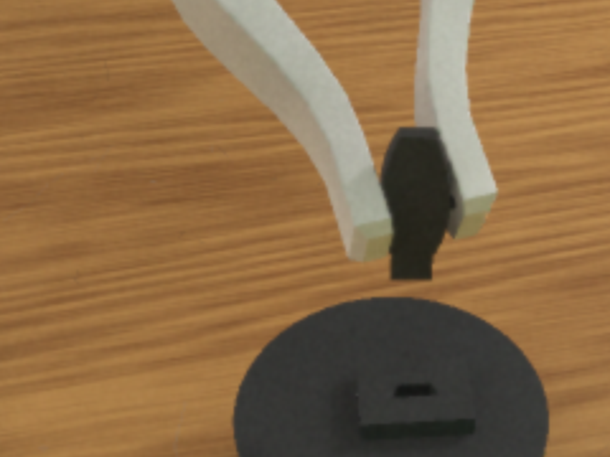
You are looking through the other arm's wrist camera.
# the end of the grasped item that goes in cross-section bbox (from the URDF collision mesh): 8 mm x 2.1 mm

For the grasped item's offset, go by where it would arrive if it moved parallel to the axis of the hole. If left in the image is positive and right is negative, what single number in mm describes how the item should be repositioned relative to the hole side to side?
-1 mm

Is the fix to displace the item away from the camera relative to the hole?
No

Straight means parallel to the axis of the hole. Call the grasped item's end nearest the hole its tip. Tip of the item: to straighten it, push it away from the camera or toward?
Toward

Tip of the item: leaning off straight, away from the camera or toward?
Away
